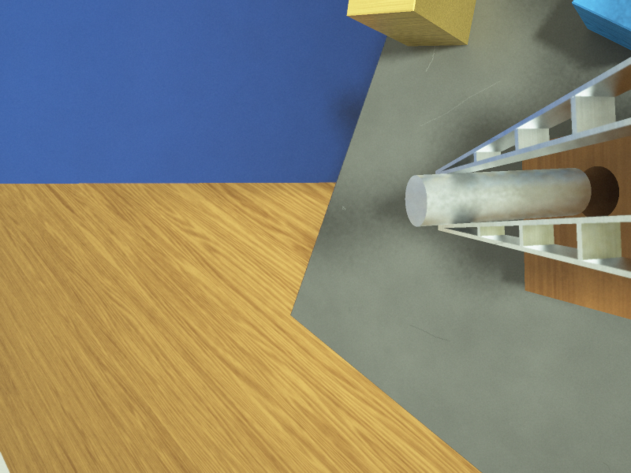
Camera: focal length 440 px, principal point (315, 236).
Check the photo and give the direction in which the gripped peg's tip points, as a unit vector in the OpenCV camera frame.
[0.98, -0.07, 0.20]

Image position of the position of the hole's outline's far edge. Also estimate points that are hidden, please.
(575, 194)

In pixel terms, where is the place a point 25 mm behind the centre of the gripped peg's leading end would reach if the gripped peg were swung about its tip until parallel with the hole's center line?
(521, 194)

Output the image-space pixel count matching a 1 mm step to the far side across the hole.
1.9

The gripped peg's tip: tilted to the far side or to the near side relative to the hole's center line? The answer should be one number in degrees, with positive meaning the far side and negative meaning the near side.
0

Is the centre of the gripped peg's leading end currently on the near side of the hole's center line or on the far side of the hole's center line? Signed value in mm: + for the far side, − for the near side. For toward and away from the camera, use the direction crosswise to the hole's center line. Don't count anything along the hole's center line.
1.7

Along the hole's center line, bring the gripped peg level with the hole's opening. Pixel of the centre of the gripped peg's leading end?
(592, 190)

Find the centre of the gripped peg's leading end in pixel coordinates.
(571, 191)

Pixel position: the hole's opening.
(595, 193)
